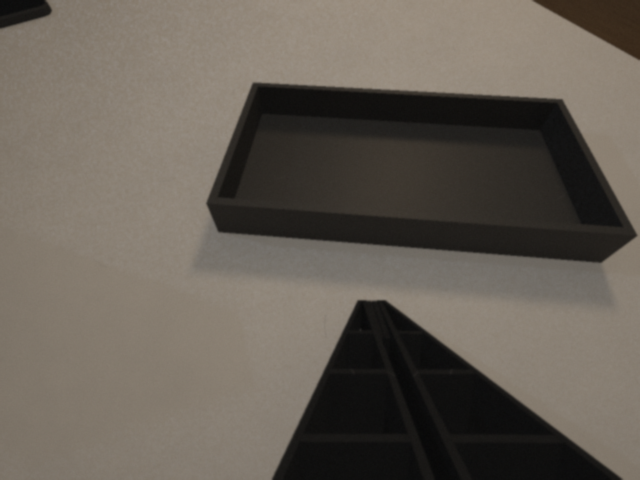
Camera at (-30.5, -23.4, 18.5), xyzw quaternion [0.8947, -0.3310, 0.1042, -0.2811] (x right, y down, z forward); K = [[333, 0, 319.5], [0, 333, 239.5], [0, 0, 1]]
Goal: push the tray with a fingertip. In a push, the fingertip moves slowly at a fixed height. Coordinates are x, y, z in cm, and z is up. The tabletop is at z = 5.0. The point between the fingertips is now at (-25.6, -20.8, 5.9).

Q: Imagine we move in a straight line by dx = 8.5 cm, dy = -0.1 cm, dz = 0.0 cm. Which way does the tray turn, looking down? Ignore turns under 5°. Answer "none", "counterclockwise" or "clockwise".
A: counterclockwise
